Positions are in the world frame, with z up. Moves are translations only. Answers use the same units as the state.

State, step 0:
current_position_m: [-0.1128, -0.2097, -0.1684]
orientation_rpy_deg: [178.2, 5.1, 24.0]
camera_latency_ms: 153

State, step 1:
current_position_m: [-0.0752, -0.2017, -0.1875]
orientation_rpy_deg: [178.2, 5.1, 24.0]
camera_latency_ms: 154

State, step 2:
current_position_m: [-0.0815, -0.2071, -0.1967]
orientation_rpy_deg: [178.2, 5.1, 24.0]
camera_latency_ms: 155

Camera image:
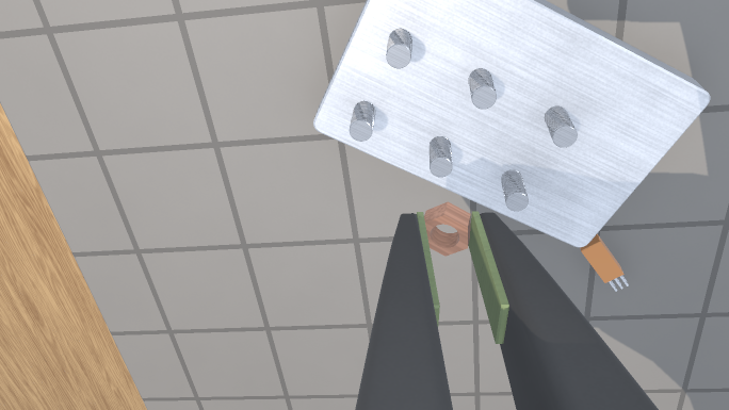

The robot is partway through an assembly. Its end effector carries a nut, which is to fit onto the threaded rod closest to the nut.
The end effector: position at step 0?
[-0.1128, -0.2097, -0.1684]
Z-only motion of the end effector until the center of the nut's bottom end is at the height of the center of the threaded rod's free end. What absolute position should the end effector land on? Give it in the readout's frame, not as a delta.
[-0.0815, -0.2071, -0.2308]
